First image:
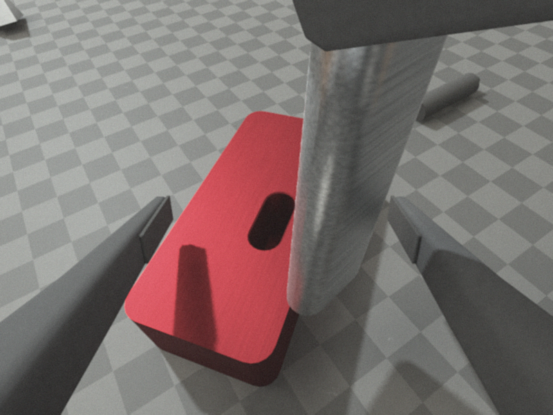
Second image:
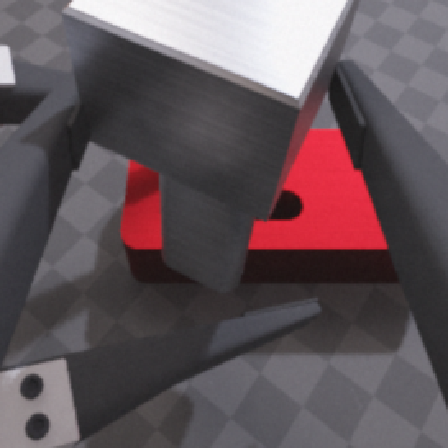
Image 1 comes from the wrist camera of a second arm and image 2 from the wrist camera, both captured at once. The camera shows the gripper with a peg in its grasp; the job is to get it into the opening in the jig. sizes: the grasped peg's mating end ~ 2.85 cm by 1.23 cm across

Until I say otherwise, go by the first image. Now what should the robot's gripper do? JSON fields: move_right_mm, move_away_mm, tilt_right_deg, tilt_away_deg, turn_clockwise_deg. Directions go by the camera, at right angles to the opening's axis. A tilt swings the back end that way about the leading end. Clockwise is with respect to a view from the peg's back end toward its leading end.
{"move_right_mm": -17.5, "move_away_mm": 30.5, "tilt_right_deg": -4, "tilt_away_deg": -2, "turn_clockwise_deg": -26}
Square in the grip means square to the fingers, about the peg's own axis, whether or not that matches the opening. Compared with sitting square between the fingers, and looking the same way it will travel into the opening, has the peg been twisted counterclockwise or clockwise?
clockwise
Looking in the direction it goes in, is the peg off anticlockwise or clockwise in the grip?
clockwise
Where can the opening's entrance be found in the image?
(272,219)
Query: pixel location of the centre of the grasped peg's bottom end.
(323,280)
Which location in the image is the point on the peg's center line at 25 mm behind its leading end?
(335,233)
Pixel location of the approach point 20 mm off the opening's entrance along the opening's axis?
(269,184)
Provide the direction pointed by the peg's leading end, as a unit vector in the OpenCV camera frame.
[-0.03, 0.65, 0.76]
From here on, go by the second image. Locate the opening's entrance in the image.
(263,204)
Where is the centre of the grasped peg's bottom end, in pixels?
(201,263)
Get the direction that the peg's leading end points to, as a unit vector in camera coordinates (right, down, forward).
[-0.06, 0.62, 0.78]
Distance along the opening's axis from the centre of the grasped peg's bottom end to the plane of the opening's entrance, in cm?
0.7 cm
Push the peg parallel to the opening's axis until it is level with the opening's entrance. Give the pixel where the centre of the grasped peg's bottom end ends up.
(201,272)
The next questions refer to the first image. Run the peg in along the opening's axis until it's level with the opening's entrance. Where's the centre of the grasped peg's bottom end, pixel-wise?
(322,290)
